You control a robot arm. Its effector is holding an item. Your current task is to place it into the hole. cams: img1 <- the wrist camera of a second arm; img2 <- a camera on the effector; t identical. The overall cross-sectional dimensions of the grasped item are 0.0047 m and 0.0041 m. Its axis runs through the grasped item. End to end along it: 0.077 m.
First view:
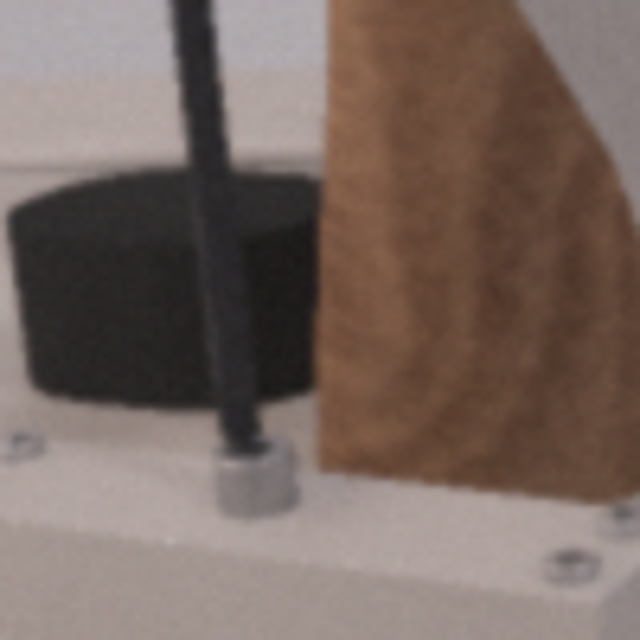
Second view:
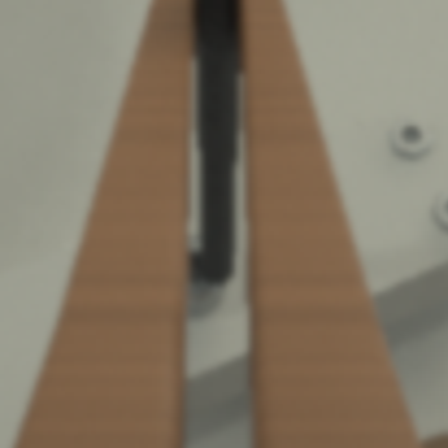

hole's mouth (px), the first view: (252, 447)
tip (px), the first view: (241, 437)
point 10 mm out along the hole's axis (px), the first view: (242, 359)
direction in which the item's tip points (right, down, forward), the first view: [0.07, 0.93, 0.36]
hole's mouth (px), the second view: (190, 266)
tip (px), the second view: (217, 270)
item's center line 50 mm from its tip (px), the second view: (217, 65)
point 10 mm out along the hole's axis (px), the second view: (189, 232)
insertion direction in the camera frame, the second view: [0.00, 0.64, 0.77]
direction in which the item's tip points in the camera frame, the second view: [0.00, 0.64, 0.77]
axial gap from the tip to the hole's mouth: 0.1 mm
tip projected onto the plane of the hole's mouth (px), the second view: (217, 271)
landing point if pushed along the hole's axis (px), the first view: (241, 438)

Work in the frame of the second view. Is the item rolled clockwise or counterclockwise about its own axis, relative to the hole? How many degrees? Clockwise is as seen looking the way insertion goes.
Hard to tell from this view: somewhere between 31° clockwise and 2° clockwise. A closer look or another angle would help.
